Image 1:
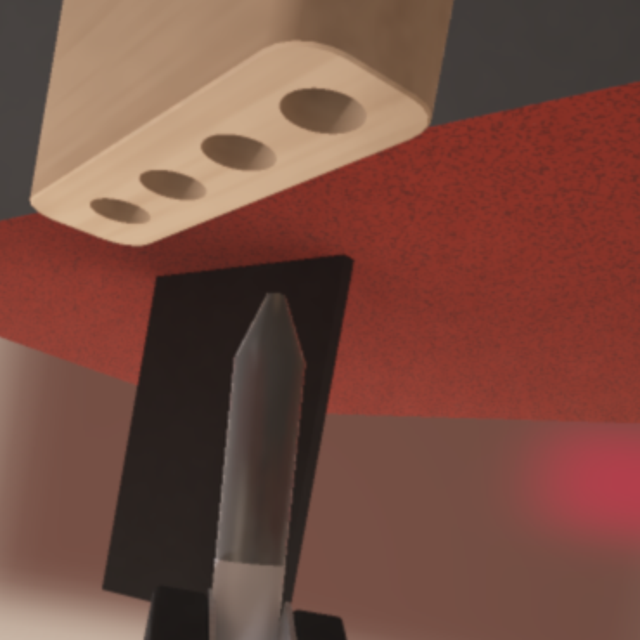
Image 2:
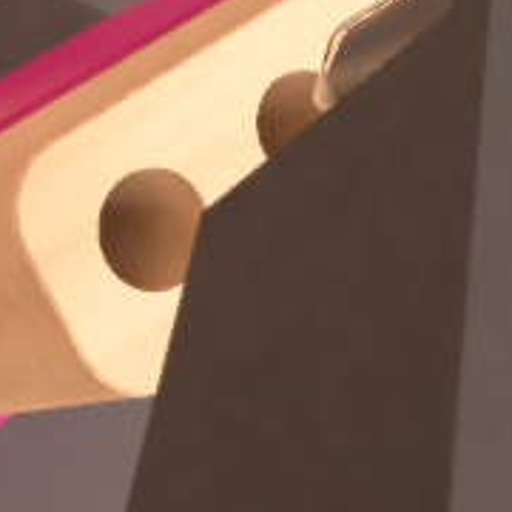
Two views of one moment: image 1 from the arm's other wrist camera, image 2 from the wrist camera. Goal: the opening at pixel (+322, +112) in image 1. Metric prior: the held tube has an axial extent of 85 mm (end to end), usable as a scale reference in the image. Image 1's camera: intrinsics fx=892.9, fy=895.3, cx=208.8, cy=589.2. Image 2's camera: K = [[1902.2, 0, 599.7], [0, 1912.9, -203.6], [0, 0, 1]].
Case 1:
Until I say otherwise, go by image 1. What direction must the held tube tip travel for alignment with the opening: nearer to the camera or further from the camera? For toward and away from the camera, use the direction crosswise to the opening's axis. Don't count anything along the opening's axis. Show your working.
Image 1: tip at (276, 295), opening at (322, 112)
Image 2: tip at (326, 98), opening at (154, 229)
Let g be the gap along the axis, d the offset away from image 1's camera, and s the offset to the right in image 1
s ≈ -2.0 mm
In image 1 it looks 26.0 mm out along the axis: 0.9 g + 0.44 d = 26.0
In image 2 it looks -8.0 mm across the axis (down is positive): -0.79 d - 0.61 s = -8.0
Solving: g = 23.2 mm, d = 11.7 mm
=> Nearer

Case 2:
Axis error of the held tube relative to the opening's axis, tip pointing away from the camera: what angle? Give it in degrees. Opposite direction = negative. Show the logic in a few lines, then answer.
If it were straight, the held tube would be seen about 74° from end-on
It's seen about 77° from end-on
Its rear end leans 77 - 74 = 3° further from the camera, so its tip points nearer to the camera
=> -3

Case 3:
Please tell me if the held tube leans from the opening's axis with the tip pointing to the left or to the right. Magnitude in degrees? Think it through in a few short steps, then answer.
Tip at (276, 295)
50 mm back along its center line: (245, 609)
If it were straight, that would be at (220, 607)
The difference has a component of 25.5 px to the right
At about 6.19 px/mm, that's 25.5 / 6.19 = 4.1 mm
Its rear end leans asin(4.1 / 50) = 5° that way, so its tip points to the left
=> Left, 5 degrees

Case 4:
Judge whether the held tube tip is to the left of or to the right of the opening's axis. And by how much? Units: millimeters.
Left, 2.0 mm

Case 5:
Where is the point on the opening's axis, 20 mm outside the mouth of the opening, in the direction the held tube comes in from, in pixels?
(297, 251)

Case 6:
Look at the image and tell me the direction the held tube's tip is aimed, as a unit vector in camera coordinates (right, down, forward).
[0.09, -0.99, -0.10]

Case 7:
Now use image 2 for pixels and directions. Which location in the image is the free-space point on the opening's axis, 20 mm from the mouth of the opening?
(252, 203)

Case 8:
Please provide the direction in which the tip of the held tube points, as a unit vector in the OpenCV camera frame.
[-0.58, 0.37, 0.72]

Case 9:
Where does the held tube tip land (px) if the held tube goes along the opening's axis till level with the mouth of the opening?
(210, 135)

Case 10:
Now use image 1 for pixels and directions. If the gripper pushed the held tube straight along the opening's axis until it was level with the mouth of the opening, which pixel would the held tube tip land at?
(303, 146)

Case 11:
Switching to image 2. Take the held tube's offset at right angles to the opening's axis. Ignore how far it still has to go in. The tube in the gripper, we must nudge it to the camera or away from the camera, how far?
To the camera, 8.9 mm.

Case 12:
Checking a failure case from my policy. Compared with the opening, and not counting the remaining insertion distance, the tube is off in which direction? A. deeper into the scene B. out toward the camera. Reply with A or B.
A
